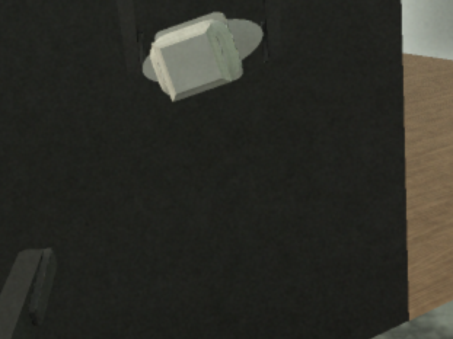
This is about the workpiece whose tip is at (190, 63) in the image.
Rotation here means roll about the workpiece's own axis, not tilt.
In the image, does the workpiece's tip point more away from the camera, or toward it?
Toward
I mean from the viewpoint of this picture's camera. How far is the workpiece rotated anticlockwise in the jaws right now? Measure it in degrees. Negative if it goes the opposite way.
15
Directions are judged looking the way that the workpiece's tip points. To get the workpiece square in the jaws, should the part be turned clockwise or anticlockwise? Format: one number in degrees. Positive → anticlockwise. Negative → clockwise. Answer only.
15
